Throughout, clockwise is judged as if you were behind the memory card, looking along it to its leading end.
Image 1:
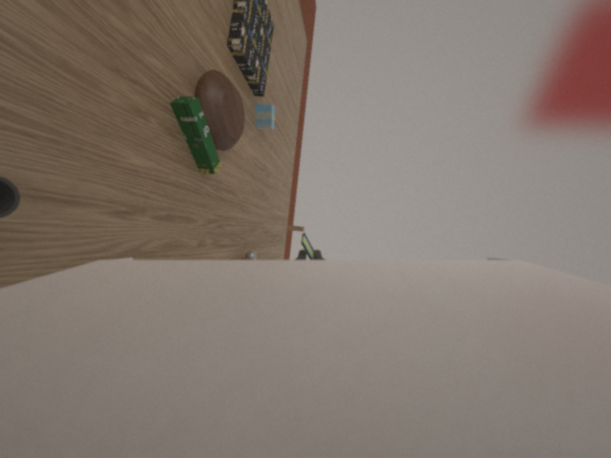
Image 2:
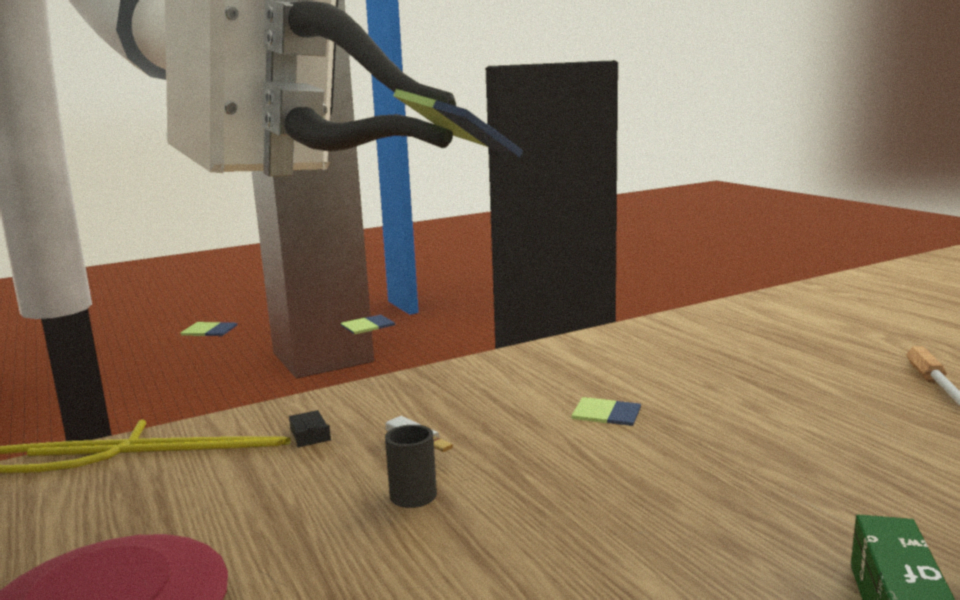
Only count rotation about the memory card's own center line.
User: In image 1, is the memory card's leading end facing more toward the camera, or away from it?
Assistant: away
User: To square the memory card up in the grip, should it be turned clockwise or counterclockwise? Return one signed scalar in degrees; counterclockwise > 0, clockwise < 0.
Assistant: -27
